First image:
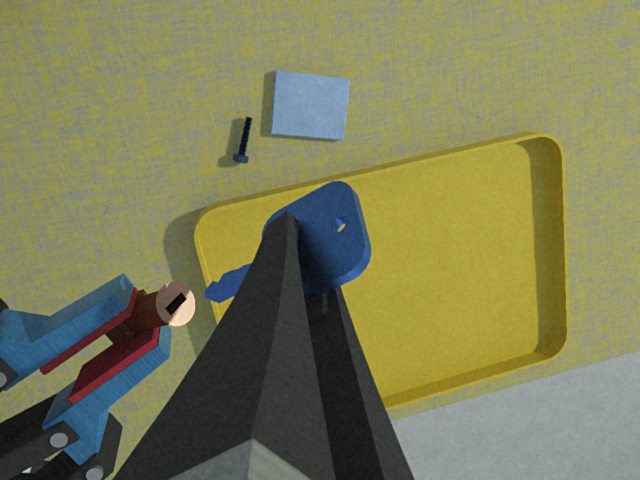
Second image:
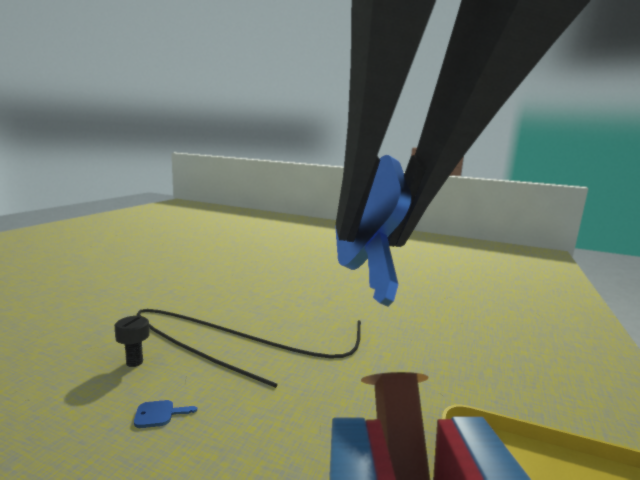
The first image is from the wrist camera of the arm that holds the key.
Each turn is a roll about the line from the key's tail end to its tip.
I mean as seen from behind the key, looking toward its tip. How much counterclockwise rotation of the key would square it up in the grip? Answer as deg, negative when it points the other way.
-19
